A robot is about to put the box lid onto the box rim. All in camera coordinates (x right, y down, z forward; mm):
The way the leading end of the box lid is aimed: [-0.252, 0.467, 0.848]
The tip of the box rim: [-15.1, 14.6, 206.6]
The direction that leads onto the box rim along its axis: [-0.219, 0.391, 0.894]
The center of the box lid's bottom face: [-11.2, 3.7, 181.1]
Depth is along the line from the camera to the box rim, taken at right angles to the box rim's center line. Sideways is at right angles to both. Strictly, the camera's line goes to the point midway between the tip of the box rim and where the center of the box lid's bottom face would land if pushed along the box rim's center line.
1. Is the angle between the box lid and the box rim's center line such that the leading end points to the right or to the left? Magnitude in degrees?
0 degrees

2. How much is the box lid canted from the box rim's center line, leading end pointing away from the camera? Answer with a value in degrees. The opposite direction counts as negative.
-5

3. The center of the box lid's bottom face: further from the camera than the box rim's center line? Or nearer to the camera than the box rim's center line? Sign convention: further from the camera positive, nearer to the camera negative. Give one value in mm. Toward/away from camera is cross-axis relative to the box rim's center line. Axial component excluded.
-1.0

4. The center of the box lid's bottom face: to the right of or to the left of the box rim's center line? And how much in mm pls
Left, 2.0 mm
